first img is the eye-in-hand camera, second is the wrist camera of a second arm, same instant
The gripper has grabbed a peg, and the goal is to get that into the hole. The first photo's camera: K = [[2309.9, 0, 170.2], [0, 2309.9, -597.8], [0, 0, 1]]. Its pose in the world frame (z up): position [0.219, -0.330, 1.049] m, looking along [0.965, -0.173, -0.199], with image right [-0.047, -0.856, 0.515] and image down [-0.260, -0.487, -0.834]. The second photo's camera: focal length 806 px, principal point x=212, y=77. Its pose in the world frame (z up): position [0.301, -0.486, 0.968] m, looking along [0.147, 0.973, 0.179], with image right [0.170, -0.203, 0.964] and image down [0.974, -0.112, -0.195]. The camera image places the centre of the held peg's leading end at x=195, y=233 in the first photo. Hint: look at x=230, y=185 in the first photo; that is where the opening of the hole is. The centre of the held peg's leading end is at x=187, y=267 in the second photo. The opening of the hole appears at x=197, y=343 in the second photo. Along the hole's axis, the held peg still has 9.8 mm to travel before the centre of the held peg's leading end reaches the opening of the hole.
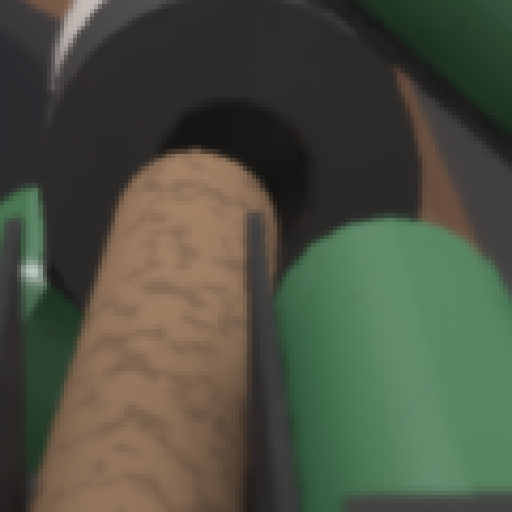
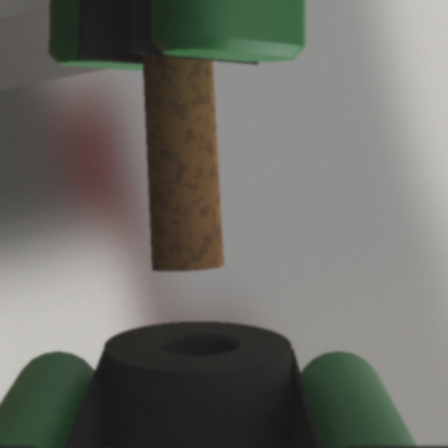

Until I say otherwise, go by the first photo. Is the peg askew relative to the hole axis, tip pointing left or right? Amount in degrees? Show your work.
Tip at x=195, y=233
30 mm back along its center line: x=153, y=455
If it were straight, that would be at x=204, y=456
The difference has a component of 51.5 px left
At about 20.86 px/mm, that's 51.5 / 20.86 = 2.5 mm
Its tail end leans asin(2.5 / 30) = 5° that way, so its tip points right
Answer: Right, 5 degrees
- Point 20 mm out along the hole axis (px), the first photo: x=241, y=303
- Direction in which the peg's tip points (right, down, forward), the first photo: [0.08, 0.00, 1.00]
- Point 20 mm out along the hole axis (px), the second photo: x=198, y=193
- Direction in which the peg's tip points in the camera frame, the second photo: [0.05, 0.99, -0.12]
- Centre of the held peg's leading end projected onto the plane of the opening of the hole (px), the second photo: x=187, y=339
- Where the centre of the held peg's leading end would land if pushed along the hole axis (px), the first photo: x=193, y=180
